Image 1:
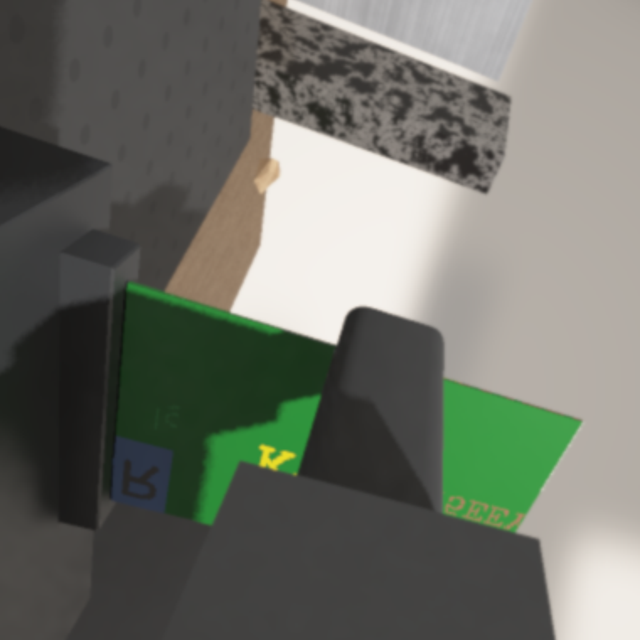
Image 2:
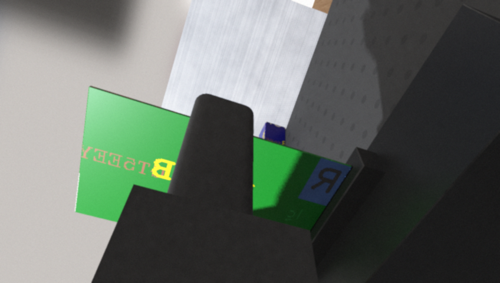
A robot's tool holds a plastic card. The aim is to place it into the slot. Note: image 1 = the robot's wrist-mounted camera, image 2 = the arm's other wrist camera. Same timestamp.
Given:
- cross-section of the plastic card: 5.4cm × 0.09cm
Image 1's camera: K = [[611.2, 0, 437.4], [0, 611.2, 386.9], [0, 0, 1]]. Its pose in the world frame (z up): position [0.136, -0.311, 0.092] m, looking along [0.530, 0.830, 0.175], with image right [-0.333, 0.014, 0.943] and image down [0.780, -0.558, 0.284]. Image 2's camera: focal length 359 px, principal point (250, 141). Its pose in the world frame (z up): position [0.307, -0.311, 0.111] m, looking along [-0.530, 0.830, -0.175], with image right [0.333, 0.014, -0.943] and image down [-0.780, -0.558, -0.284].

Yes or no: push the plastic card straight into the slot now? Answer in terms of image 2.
Yes. It's lined up and straight, so guide it straight in.
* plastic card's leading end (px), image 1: (118, 403)
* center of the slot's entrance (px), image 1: (117, 403)
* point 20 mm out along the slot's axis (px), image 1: (221, 431)
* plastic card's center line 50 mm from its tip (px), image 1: (367, 471)
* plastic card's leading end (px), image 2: (316, 220)
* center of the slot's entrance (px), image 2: (317, 220)
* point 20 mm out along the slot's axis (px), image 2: (267, 206)
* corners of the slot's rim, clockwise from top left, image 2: (350, 166), (351, 169), (289, 263), (289, 261)
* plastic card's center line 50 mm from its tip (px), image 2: (186, 184)
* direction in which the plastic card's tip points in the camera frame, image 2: [0.94, 0.29, 0.18]
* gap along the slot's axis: 0 mm
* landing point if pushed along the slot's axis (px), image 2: (317, 220)
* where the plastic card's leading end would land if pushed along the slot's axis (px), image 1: (117, 403)
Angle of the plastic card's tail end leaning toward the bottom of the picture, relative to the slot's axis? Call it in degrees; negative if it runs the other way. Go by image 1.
0
